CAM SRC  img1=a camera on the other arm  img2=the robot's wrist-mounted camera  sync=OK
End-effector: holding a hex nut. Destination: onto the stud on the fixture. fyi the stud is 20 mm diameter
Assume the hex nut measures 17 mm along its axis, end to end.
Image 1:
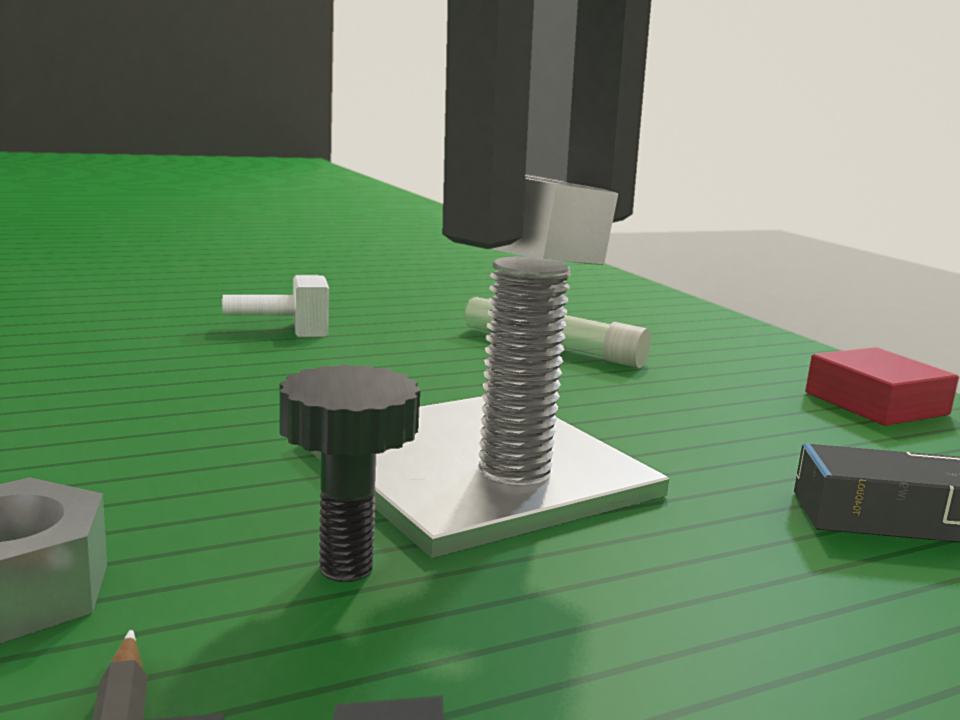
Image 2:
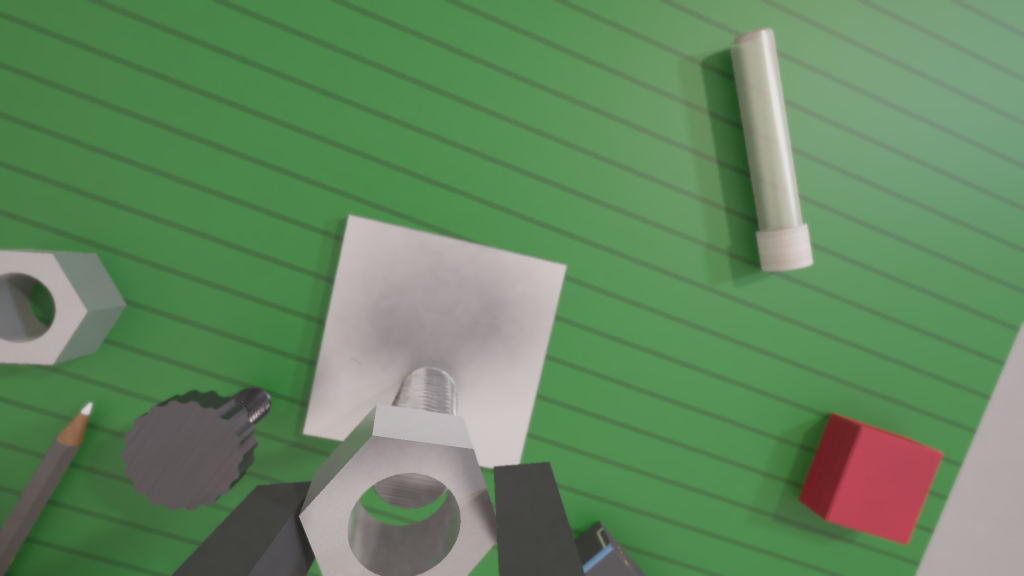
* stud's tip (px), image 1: [531, 264]
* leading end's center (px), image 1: [532, 250]
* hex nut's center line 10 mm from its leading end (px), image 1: [540, 209]
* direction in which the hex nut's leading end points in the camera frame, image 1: [-0.16, 0.96, 0.22]
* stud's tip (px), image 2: [411, 469]
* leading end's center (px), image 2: [404, 480]
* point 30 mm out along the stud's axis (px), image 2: [391, 551]
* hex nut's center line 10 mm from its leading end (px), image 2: [405, 505]
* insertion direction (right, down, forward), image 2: [-0.10, -0.08, 0.99]
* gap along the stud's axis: 3.7 mm
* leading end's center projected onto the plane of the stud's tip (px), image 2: [406, 473]
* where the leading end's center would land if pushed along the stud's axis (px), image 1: [531, 264]
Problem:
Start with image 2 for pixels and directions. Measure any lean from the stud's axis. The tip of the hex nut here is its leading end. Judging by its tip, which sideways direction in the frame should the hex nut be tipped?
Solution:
Right
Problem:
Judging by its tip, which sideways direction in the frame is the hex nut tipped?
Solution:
Left
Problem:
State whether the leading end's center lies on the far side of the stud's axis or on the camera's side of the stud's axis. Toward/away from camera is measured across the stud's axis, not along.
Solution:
far side
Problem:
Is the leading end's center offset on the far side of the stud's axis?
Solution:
yes
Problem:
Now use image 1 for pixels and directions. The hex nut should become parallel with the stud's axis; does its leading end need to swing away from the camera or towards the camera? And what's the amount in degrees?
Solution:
4° away
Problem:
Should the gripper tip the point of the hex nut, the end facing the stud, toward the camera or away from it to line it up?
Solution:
Away from it
